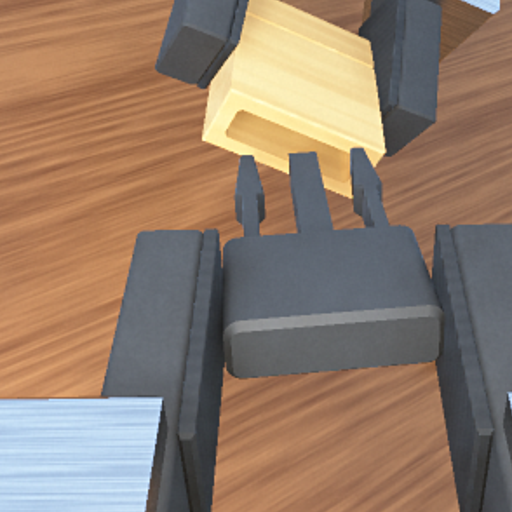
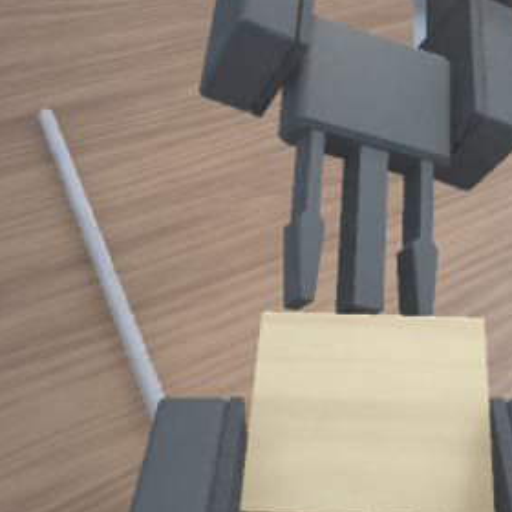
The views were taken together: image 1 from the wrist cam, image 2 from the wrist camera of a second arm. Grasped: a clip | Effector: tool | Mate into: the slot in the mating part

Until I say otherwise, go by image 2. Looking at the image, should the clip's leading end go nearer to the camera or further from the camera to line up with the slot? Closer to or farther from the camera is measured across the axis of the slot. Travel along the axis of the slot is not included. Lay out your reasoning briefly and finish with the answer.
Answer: Image 2: tip at [358, 315], slot at [372, 334]
Image 1: tip at [302, 166], slot at [294, 147]
Let g be the gap along the axis, d the offset away from image 2's camera, and s the offset to the right in image 2
s ≈ -2.1 mm
In image 2 it looks 2.8 mm out along the axis: 0.89 g - 0.46 d = 2.8
In image 1 it looks 3.5 mm out along the axis: 0.62 g + 0.71 d - 0.33 s = 3.5
Solving: g = 3.6 mm, d = 0.8 mm
So: Nearer
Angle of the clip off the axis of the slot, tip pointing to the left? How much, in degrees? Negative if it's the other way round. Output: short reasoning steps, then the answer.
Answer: Tip at [358, 315]
30 mm back along its center line: [366, 140]
If it were straight, that would be at [365, 161]
The difference has a component of 0.6 px to the right
At about 5.94 px/mm, that's 0.6 / 5.94 = 0.1 mm
Its tail end leans asin(0.1 / 30) = 0° that way
So: 0
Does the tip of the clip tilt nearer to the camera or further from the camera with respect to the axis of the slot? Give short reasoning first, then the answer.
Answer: Tip at [358, 315]
30 mm back along its center line: [366, 140]
If it were straight, that would be at [365, 161]
The difference has a component of 23.1 px nearer to the camera
At about 3.75 px/mm, that's 23.1 / 3.75 = 6.2 mm
Its tail end leans asin(6.2 / 30) = 12° that way, so its tip points further from the camera
So: Further
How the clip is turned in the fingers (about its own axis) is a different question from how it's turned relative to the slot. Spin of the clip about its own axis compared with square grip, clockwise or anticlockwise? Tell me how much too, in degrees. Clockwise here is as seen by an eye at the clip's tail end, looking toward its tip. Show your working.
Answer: Across its tip, its midline runs from [290, 302] to [422, 327]
Square in the fingers, that would run from [290, 302] to [423, 327]
So it's rolled about 0°
So: 0°
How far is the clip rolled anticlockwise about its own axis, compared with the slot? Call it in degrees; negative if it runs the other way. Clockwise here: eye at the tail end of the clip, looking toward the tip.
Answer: 28
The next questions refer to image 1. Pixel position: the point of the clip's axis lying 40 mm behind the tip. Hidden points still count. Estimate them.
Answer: [328, 305]
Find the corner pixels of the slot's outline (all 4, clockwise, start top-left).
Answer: [239, 108], [363, 158], [345, 184], [223, 135]
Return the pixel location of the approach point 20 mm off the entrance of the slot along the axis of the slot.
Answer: [293, 222]
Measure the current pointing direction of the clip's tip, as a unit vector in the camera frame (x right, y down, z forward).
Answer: [-0.08, -0.35, 0.93]
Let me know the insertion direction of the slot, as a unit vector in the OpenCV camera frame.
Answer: [0.01, -0.52, 0.85]
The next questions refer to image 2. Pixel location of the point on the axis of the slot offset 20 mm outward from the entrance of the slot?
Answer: [375, 224]
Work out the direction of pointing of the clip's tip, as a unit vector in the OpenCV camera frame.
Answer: [-0.05, 0.92, -0.40]
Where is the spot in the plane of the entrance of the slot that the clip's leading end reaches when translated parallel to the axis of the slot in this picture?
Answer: [358, 336]
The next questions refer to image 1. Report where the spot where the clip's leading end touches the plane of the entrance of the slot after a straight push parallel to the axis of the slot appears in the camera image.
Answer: [302, 154]
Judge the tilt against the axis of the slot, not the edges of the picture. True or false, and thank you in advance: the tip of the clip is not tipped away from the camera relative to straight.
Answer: False
